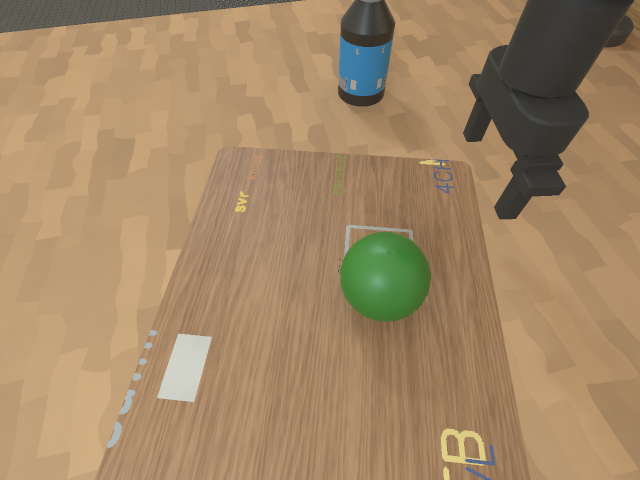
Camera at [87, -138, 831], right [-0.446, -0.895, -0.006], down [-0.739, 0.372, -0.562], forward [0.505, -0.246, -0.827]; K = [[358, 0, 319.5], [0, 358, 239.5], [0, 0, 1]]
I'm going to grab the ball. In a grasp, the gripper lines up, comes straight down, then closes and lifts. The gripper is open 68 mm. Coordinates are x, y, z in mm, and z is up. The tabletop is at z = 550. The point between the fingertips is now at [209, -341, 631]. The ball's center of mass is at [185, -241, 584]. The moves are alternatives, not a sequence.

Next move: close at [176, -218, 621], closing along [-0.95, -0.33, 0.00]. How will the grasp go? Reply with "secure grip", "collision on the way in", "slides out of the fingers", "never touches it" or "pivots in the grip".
never touches it

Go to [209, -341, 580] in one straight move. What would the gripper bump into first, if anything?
Nothing

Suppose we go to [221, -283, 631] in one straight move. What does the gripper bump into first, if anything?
Nothing
